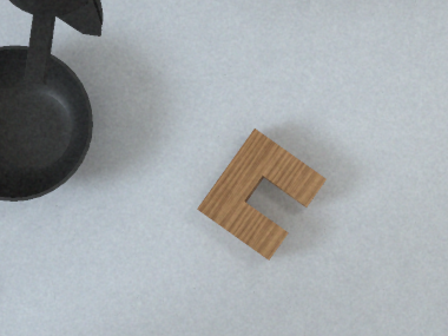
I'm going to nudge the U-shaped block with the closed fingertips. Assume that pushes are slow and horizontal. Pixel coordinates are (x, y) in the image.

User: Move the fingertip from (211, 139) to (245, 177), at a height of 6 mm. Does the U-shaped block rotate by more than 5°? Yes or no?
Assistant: No
